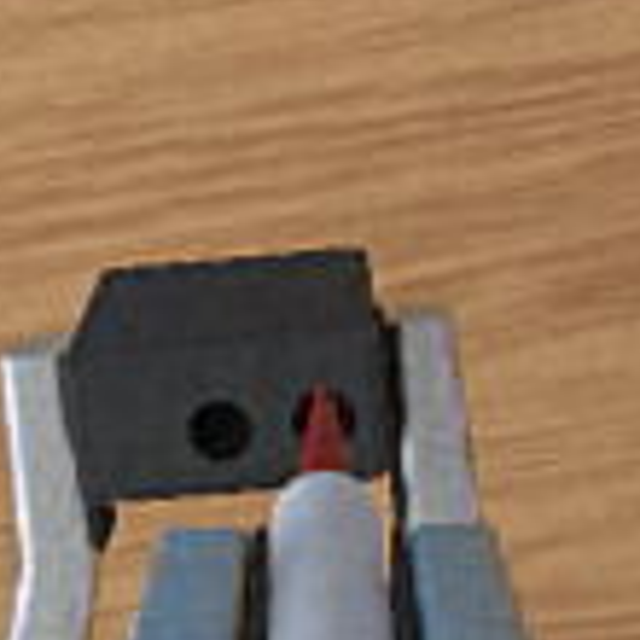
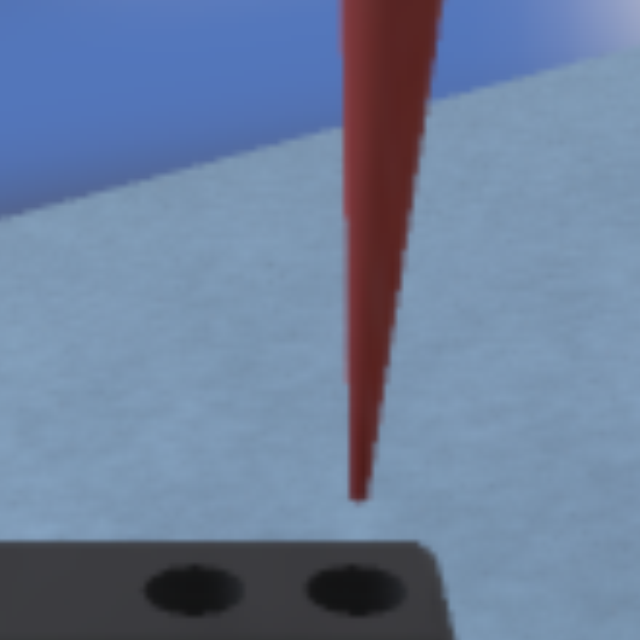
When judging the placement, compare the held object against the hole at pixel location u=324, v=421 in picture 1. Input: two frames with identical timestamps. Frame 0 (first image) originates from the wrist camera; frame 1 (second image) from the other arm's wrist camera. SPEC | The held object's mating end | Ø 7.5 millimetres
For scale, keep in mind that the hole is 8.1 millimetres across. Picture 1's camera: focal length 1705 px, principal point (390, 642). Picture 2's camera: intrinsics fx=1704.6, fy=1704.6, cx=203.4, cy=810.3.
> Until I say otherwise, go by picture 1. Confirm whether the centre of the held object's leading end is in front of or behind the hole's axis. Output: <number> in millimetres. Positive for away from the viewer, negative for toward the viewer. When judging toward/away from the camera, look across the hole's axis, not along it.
-5.9

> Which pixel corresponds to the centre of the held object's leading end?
(322, 388)

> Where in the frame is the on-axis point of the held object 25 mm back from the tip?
(325, 462)

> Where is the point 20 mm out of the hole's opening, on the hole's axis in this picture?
(325, 480)

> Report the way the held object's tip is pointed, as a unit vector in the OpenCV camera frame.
[-0.05, -0.45, 0.89]

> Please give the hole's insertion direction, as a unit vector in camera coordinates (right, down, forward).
[-0.04, -0.45, 0.89]

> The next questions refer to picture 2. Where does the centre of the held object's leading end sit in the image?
(358, 497)

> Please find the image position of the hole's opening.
(356, 590)

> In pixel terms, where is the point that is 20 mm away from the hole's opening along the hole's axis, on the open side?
(370, 348)

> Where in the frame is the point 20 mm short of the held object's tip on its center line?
(375, 250)

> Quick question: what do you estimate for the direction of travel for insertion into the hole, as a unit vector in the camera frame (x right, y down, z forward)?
[0.00, 0.80, 0.60]

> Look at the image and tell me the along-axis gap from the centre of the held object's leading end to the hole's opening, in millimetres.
5.1

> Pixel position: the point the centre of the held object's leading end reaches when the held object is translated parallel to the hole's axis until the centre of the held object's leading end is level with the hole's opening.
(355, 554)

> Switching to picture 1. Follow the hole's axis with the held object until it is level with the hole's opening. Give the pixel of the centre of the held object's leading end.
(322, 375)
